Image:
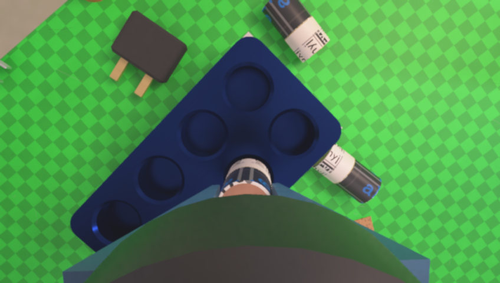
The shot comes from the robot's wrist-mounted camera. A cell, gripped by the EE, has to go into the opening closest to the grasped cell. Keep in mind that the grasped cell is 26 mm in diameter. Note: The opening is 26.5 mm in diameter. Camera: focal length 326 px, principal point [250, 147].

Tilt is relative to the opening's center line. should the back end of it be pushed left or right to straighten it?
right
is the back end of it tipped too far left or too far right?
left
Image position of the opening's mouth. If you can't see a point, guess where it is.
[248, 179]
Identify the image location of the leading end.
[248, 179]
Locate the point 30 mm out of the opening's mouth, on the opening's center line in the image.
[249, 193]
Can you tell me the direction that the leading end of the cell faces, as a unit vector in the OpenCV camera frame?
[0.03, -0.16, 0.99]
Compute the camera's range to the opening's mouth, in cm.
19.7 cm
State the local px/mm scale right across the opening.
1.7
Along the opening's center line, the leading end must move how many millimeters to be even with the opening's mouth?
Can't tell exactly when looking along the axis: roughly 0 to 8 mm. A side view would help.
